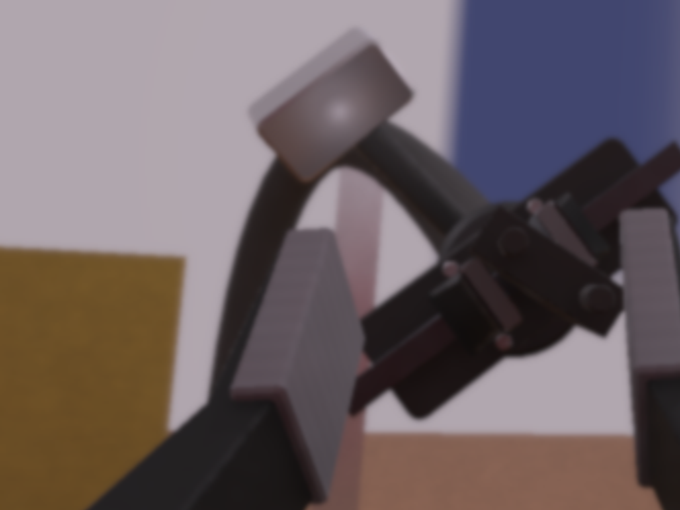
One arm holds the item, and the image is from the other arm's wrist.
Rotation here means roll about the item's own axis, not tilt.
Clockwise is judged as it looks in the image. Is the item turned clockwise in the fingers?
no

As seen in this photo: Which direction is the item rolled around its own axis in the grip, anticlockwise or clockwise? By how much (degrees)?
anticlockwise, 19.8°

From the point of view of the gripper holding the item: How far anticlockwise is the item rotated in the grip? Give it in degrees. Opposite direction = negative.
-19.8

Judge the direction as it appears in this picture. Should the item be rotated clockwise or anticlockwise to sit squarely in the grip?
clockwise
